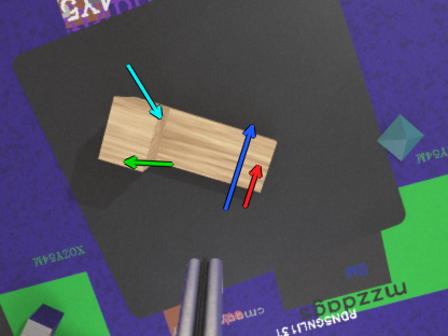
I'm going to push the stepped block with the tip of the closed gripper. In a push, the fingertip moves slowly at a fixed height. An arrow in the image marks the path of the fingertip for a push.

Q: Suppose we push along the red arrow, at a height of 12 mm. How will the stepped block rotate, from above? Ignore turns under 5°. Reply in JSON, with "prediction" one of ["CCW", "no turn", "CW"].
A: {"prediction": "CCW"}
